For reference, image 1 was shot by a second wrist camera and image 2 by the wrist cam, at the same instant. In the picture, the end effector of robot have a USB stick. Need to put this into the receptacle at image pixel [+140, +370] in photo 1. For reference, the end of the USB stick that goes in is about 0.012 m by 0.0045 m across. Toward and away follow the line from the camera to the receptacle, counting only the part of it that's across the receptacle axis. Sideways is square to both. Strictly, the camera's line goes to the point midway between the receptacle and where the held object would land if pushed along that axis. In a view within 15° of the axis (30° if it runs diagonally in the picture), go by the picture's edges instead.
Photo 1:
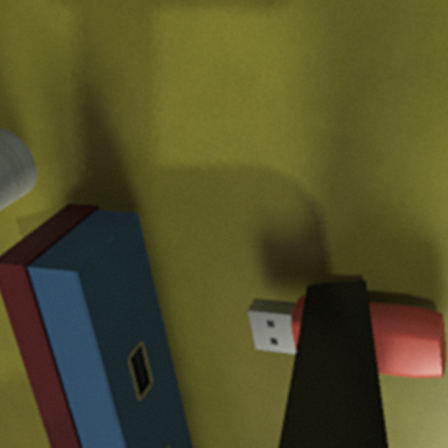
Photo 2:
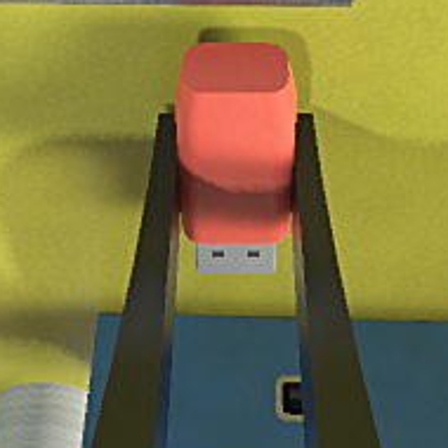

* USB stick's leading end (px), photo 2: (235, 259)
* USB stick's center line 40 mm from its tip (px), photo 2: (235, 99)
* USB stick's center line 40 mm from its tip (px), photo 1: (414, 341)
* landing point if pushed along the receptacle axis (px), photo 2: (235, 359)
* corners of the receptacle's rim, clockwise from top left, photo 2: (282, 381), (356, 384), (358, 416), (282, 414)
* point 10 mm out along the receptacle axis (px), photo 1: (174, 375)
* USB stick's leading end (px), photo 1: (254, 323)
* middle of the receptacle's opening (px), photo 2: (319, 398)
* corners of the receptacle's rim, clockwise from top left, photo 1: (141, 344), (150, 382), (140, 397), (130, 358)
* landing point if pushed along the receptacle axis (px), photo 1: (142, 310)
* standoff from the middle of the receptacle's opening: 32.3 mm
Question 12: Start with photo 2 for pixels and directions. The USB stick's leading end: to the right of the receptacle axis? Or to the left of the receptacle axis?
left
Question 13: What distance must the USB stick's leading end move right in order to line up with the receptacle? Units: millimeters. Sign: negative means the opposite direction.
14.5
